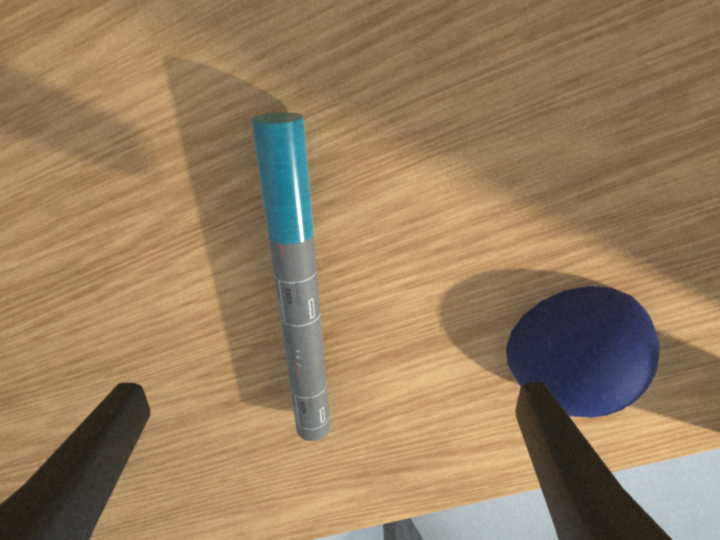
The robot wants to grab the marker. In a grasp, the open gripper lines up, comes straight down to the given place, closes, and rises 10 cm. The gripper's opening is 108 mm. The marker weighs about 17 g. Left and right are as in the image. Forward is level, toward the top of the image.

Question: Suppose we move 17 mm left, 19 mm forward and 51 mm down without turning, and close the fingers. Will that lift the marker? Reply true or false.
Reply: true

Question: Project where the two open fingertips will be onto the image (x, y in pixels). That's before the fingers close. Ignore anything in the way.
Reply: (145, 258) and (438, 257)

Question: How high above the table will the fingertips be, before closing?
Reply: 8 mm

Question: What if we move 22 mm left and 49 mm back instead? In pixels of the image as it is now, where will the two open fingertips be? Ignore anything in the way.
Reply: (116, 500) and (428, 501)

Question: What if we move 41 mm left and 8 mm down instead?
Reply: (25, 377) and (374, 377)

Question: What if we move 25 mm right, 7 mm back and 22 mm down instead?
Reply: (250, 364) and (569, 364)
